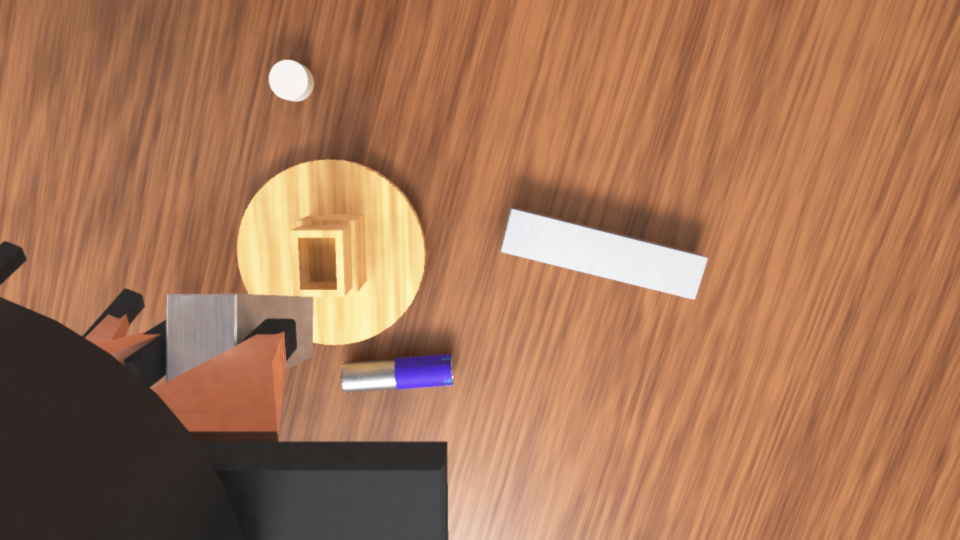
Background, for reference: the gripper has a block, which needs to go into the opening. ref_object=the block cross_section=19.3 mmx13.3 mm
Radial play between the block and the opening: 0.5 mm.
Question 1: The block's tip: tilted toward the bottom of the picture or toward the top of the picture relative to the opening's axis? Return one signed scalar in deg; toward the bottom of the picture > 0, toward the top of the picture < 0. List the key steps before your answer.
Tip at (292, 326)
50 mm back along its center line: (253, 334)
If it were straight, that would be at (240, 378)
The difference has a component of 42.3 px toward the top of the picture
At about 3.84 px/mm, that's 42.3 / 3.84 = 11.0 mm
Its tail end leans asin(11.0 / 50) = 13° that way, so its tip points toward the bottom of the picture
Final answer: 13
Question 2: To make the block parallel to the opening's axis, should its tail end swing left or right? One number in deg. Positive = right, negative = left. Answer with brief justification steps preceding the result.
Tip at (292, 326)
50 mm back along its center line: (253, 334)
If it were straight, that would be at (240, 378)
The difference has a component of 13.8 px right
At about 3.99 px/mm, that's 13.8 / 3.99 = 3.5 mm
Its tail end leans asin(3.5 / 50) = 4° that way, so its tip points left
Final answer: -4
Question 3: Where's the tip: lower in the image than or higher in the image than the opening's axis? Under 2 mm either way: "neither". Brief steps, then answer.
Tip at (292, 326), opening at (317, 263)
Gap along the axis ≈ 45.1 mm
Pushed straight in, it lands at (323, 296)
Its miss has a component of 33.0 px toward the bottom of the picture
Scale that way ≈ 2.54 px/mm
Offset = 33.0 / 2.54 = 13.0 mm
Final answer: Lower
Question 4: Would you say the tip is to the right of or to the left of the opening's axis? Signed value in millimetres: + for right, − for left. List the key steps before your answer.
Tip at (292, 326), opening at (317, 263)
Gap along the axis ≈ 45.1 mm
Pushed straight in, it lands at (323, 296)
Its miss has a component of 4.2 px right
Scale that way ≈ 2.59 px/mm
Offset = 4.2 / 2.59 = 1.6 mm
Final answer: 1.6
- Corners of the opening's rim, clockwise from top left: (297, 237), (335, 237), (337, 289), (300, 289)
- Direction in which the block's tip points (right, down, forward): [-0.08, 0.05, 1.00]
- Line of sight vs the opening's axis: 16°
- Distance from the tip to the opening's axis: 13.1 mm
